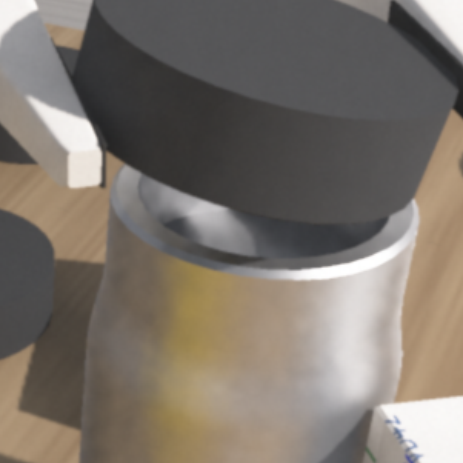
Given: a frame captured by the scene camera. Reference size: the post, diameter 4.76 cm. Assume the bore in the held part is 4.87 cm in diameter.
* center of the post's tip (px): (262, 193)
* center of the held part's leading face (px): (240, 135)
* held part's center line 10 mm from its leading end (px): (261, 73)
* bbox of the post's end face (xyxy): [116, 128, 413, 270]
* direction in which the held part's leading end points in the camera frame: [-0.19, 0.82, 0.55]
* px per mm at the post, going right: 6.5
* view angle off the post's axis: 61.8°
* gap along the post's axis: 12 mm
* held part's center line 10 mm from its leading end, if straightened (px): (248, 73)
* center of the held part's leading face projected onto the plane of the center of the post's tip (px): (231, 206)
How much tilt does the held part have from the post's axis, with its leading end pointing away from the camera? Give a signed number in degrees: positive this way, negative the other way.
-4.0
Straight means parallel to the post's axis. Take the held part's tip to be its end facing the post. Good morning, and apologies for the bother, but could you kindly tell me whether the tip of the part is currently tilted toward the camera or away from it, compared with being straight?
Toward
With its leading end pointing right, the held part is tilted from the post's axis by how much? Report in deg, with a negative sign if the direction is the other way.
-10.7
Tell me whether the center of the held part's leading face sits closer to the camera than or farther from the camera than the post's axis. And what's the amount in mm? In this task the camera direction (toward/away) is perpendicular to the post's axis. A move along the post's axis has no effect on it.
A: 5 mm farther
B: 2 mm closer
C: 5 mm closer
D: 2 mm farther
C
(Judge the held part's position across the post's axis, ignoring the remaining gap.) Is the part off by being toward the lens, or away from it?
Toward the lens, 5 mm.
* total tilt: 11.4°
